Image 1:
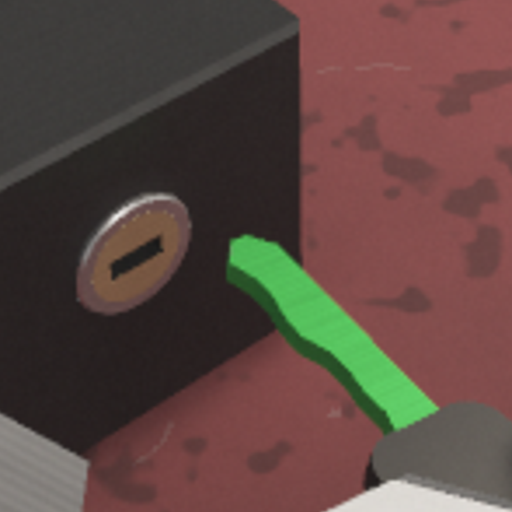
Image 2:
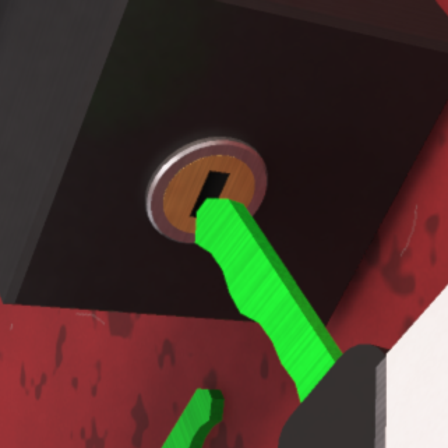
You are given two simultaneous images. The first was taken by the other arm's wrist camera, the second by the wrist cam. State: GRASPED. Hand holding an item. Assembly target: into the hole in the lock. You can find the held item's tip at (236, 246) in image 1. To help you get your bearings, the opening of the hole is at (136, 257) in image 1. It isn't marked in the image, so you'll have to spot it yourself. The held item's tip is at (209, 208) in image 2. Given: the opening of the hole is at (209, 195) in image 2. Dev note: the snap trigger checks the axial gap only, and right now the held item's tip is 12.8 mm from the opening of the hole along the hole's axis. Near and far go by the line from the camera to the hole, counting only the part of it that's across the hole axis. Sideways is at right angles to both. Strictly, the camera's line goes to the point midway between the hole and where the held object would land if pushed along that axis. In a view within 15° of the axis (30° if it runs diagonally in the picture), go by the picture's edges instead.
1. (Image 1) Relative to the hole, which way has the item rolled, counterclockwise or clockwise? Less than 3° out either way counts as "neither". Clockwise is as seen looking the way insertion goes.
clockwise
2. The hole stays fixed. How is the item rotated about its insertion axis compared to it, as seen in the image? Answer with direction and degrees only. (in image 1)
clockwise 14 degrees
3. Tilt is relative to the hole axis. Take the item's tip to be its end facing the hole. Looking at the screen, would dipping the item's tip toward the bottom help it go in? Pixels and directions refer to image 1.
Yes
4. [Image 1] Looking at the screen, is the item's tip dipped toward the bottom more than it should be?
No
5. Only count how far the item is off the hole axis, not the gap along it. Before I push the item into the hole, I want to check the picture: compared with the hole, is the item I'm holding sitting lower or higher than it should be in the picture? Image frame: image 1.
higher
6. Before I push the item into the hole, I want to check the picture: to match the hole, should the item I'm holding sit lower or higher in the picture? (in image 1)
lower
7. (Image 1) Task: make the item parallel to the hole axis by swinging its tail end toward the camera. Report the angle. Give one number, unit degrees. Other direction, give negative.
4
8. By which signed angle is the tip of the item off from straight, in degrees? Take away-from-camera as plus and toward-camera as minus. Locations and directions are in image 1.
-4°
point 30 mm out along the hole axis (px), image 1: (286, 399)
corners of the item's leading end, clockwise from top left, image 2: (206, 199), (222, 204), (212, 217), (196, 212)
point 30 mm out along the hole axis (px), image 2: (289, 337)
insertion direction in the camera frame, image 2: [-0.42, -0.69, 0.59]
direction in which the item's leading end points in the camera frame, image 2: [-0.47, -0.71, 0.52]
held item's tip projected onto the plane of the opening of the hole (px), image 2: (177, 150)
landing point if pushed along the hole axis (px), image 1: (174, 190)
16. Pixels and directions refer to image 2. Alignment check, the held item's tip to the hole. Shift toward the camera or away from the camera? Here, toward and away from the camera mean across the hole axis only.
away
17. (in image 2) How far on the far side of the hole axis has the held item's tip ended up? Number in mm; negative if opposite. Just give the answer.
-9.9
